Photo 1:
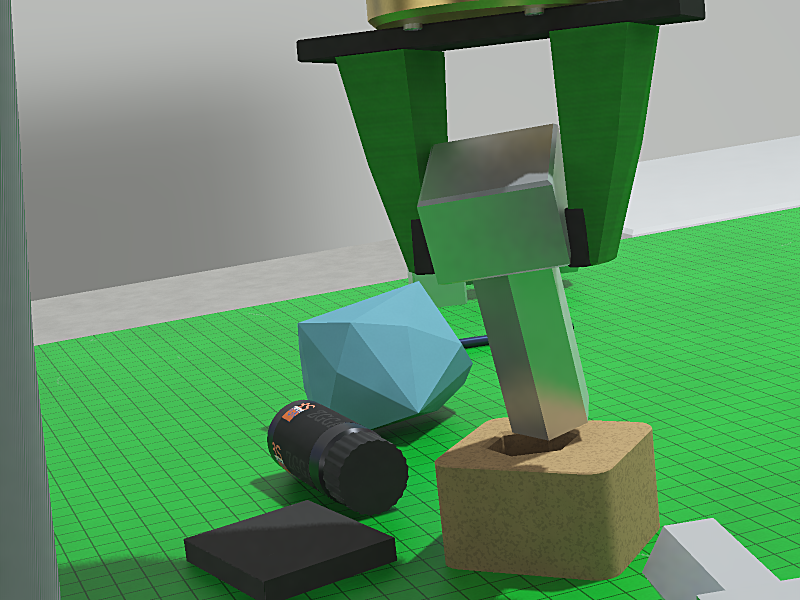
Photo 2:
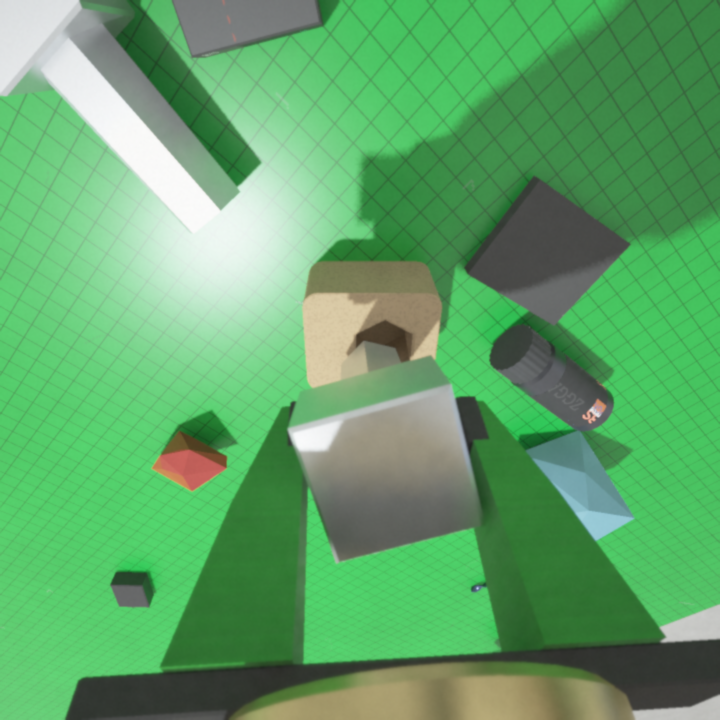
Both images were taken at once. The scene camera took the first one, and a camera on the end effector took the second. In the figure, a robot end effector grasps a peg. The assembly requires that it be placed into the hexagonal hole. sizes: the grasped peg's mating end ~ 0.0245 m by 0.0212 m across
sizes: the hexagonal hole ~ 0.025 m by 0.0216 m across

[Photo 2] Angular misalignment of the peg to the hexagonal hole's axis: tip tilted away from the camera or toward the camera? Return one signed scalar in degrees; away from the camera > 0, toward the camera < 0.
+19
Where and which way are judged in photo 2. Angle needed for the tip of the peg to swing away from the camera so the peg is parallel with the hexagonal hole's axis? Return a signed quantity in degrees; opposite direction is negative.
-19
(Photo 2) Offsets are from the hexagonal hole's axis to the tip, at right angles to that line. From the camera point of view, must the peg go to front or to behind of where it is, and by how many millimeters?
To front, 5 mm
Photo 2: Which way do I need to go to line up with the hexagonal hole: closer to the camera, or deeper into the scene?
Closer to the camera.
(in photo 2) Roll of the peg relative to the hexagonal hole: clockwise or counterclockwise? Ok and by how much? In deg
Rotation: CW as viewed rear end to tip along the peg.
counterclockwise, 16°
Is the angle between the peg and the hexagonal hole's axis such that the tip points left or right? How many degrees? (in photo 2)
left, 2°
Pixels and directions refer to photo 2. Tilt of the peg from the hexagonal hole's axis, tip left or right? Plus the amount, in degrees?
left, 2°
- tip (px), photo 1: (550, 414)
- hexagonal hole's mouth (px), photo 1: (530, 440)
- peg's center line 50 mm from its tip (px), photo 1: (512, 261)
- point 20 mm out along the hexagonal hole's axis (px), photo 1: (523, 371)
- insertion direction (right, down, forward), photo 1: [0.11, 0.97, 0.21]
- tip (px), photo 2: (372, 370)
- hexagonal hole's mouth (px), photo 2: (383, 349)
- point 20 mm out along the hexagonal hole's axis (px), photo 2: (387, 380)
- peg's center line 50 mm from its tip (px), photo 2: (381, 423)
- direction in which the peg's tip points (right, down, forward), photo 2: [-0.02, -0.27, 0.96]
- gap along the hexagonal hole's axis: 6 mm
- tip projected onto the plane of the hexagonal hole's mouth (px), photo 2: (371, 361)
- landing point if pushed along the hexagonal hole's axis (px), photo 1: (552, 434)
